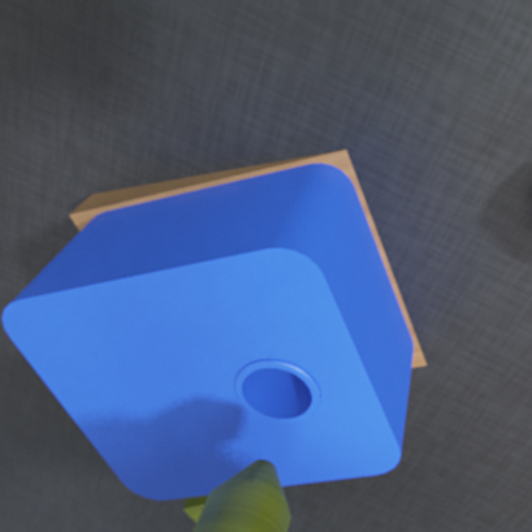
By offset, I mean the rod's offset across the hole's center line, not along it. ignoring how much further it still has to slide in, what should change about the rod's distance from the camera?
make it farther
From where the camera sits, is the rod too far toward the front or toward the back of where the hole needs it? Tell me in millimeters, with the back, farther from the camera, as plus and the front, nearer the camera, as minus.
-3 mm
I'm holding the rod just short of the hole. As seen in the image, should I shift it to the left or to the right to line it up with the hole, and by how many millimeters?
To the left, 3 mm
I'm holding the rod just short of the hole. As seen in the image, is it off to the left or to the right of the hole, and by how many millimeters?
To the right, 3 mm
